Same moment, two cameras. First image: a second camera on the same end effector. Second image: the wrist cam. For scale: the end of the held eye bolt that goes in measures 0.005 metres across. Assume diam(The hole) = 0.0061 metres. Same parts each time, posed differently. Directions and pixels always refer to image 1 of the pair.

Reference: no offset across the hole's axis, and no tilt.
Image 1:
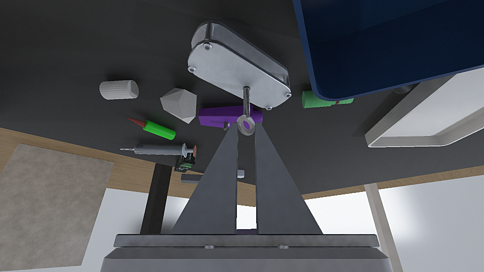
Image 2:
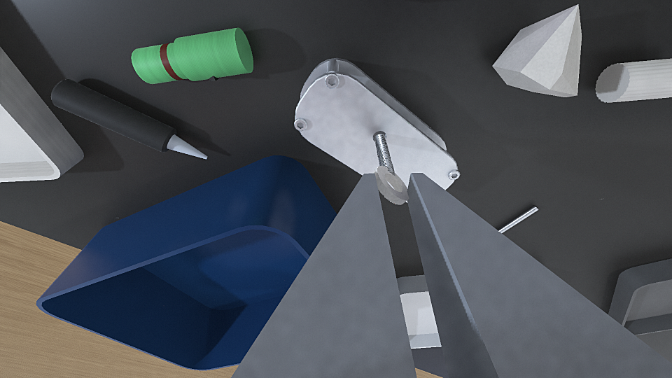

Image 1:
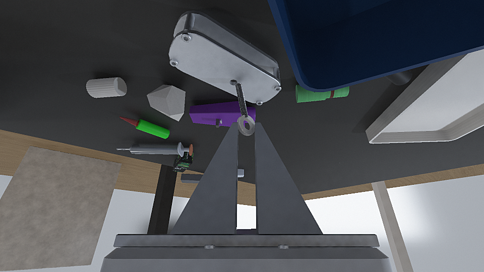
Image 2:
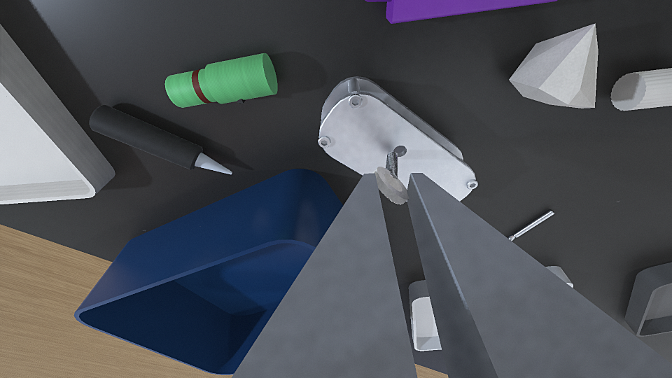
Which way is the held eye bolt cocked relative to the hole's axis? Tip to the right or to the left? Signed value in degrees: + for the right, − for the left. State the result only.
-12
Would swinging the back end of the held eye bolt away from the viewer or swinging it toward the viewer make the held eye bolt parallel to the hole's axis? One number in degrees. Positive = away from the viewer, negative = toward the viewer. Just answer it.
-14
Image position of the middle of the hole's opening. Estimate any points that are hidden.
(233, 82)
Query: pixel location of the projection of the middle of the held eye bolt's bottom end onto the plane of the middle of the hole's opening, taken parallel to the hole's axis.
(238, 81)
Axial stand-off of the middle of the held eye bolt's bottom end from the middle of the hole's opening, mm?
3 mm

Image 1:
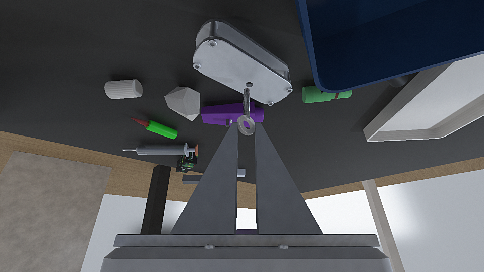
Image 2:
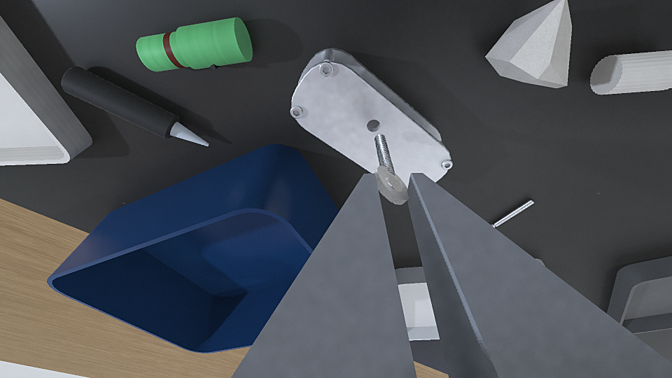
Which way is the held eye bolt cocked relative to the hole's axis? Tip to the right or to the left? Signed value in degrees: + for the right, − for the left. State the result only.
2
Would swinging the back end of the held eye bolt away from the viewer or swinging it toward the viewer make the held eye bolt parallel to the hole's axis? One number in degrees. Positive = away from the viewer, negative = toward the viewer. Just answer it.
-1
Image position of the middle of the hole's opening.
(249, 84)
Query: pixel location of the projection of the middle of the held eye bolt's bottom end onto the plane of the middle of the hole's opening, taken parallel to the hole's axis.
(246, 82)
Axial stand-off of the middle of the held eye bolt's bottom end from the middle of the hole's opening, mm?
8 mm
